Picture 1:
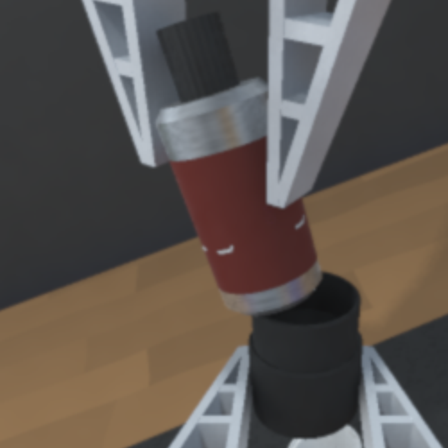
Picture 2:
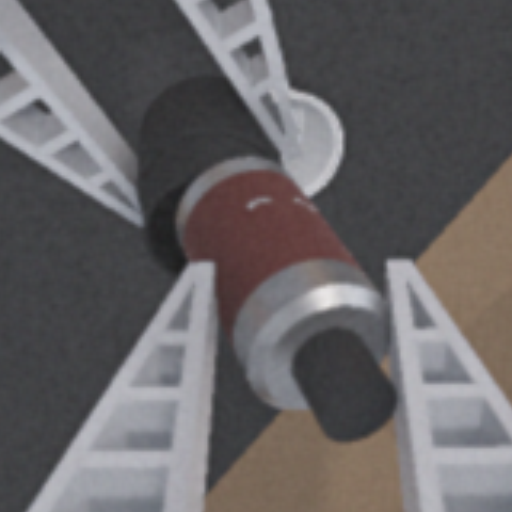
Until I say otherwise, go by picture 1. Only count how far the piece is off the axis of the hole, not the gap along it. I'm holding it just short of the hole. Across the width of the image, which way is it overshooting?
To the left.
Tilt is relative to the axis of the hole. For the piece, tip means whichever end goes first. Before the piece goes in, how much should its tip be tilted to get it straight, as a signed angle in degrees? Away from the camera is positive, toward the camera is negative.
+6°
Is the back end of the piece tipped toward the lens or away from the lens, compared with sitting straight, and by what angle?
Away from the lens, 6°
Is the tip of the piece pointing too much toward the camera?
Yes
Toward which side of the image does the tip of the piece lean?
Right
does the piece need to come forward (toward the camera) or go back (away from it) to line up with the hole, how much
back, 3.5 mm
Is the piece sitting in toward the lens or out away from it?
in
